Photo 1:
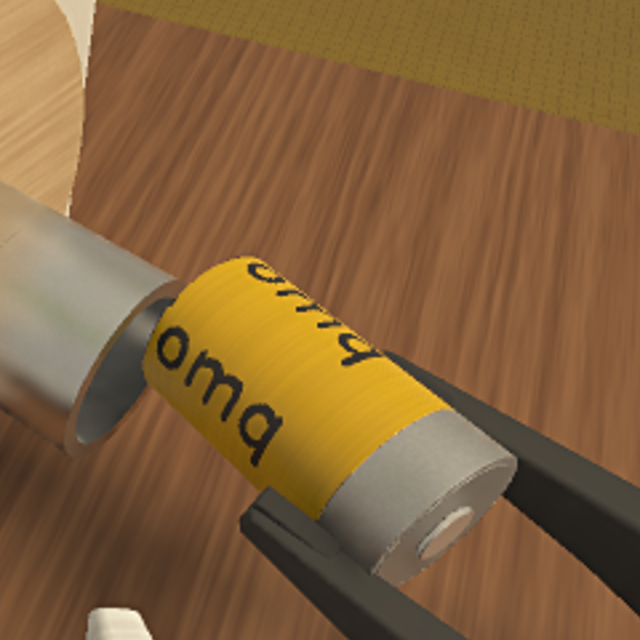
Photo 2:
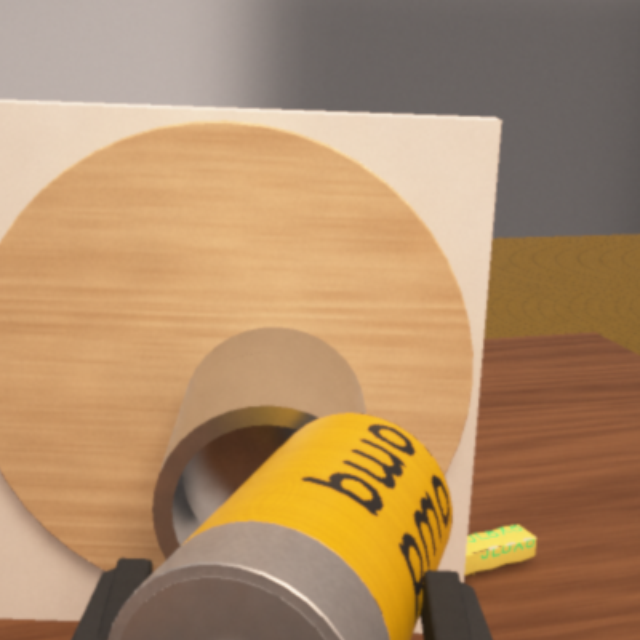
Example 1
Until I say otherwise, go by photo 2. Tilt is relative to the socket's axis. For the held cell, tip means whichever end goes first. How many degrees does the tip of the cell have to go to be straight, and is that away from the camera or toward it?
5°, toward the camera
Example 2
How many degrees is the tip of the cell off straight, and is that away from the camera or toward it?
5°, away from the camera
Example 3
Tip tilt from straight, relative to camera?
5° away from the camera.
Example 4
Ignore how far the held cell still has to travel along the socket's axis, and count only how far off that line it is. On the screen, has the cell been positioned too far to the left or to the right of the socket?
It has been positioned too far to the right.
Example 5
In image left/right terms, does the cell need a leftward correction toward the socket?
Yes
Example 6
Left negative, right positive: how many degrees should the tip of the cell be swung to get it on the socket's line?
-17°
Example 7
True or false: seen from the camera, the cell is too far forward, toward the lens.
True
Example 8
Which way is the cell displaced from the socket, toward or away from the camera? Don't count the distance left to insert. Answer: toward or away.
toward
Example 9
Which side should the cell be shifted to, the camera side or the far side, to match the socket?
The far side, 5.3 mm.
